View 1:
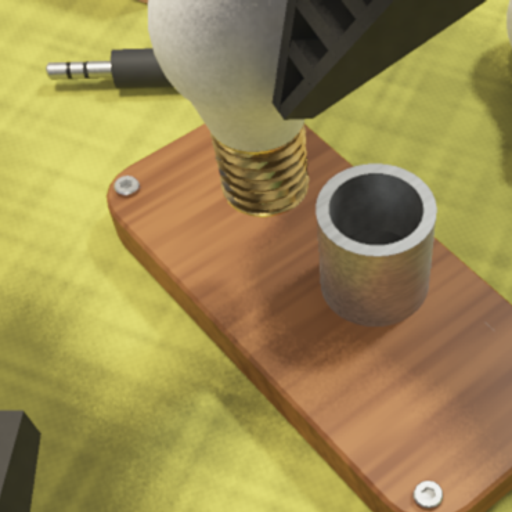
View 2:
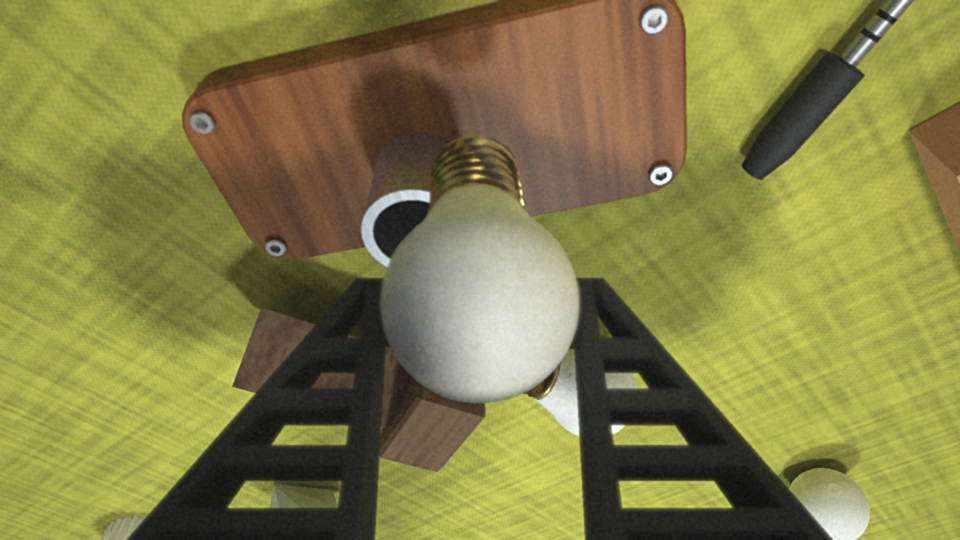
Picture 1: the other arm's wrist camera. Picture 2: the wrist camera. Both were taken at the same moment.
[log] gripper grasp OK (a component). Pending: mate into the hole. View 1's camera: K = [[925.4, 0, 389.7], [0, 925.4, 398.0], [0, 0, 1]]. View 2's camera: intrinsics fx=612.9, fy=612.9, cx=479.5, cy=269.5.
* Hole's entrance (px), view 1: [376, 208]
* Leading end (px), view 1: [265, 186]
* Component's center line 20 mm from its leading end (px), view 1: [251, 83]
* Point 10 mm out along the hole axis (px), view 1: [377, 162]
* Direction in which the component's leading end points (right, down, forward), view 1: [-0.02, 0.52, 0.85]
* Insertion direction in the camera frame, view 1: [-0.03, 0.50, 0.86]
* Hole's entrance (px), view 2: [415, 235]
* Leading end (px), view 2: [474, 172]
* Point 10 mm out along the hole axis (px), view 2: [411, 273]
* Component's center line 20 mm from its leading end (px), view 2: [477, 253]
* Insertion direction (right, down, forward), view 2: [0.00, -0.67, 0.75]
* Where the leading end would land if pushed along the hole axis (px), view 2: [474, 166]
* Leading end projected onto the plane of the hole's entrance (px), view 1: [266, 194]
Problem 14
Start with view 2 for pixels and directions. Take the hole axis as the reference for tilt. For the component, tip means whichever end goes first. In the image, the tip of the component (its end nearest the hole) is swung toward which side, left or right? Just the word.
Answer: left
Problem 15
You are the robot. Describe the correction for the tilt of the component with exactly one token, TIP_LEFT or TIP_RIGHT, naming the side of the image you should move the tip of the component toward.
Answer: TIP_RIGHT
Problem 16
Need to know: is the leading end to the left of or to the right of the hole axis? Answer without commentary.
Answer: Right
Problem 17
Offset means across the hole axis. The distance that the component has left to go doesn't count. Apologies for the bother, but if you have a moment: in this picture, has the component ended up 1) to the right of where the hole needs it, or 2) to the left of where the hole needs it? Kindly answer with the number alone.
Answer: 1
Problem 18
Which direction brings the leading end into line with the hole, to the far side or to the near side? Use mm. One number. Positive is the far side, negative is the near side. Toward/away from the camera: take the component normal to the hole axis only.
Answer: 15
